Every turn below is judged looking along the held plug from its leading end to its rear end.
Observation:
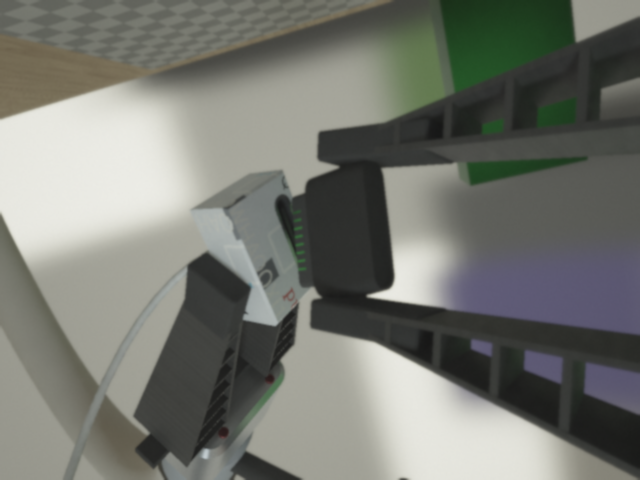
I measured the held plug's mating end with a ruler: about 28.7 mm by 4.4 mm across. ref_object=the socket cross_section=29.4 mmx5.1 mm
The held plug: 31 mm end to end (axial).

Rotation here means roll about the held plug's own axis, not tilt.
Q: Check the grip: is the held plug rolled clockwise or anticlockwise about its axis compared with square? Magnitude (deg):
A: Clockwise, 1°
